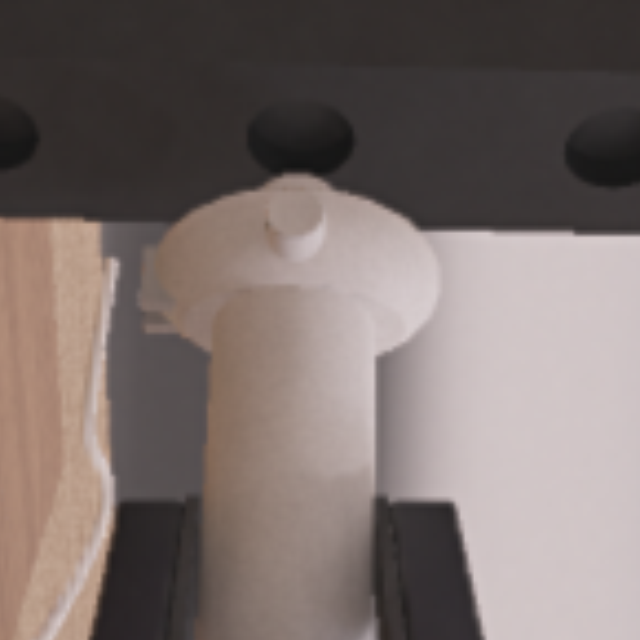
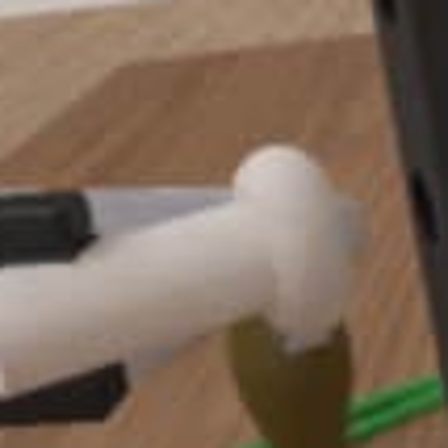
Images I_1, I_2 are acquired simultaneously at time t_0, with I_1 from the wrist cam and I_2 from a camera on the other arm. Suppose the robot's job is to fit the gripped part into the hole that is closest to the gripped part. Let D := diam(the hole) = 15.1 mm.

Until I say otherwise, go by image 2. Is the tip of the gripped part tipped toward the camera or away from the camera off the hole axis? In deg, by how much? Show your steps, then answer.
If it were straight, the gripped part would be seen about 81° from end-on
It's seen about 72° from end-on
Its tail end leans 81 - 72 = 9° toward the camera, so its tip points away from the camera
Answer: Away, 9°
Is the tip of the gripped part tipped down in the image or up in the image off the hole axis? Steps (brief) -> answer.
Tip at (357,222)
50 mm back along its center line: (83,309)
If it were straight, that would be at (76,296)
The difference has a component of 14.4 px down in the image
At about 5.79 px/mm, that's 14.4 / 5.79 = 2.5 mm
Its tail end leans asin(2.5 / 50) = 3° that way, so its tip points up in the image
Answer: Up
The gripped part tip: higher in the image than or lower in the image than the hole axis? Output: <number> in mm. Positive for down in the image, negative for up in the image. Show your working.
Tip at (357,222), hole at (424,208)
Gap along the axis ≈ 12.6 mm
Pushed straight in, it lands at (421,205)
Its miss has a component of 2.9 px up in the image
Scale that way ≈ 5.18 px/mm
Offset = 2.9 / 5.18 = 0.6 mm
Answer: -0.6
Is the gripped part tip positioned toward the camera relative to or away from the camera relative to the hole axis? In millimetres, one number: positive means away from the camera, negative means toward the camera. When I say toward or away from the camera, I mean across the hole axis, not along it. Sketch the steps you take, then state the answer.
Image 2: tip at (357,222), hole at (424,208)
Image 1: tip at (297,197), hole at (300,140)
Let g be the gap along the axis, d the offset away from image 2's camera, and s the offset downward in image 2
s ≈ -0.6 mm
In image 2 it looks 12.6 mm out along the axis: 0.98 g + 0.2 d = 12.6
In image 1 it looks 7.5 mm out along the axis: 0.68 g - 0.68 d + 0.27 s = 7.5
Solving: g = 12.6 mm, d = 1.3 mm
Answer: +1.3
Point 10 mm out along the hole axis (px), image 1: (298,192)
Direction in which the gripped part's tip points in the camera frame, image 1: [0.03, -0.88, 0.48]
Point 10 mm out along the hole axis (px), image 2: (373,221)
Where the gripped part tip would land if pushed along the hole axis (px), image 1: (300,132)
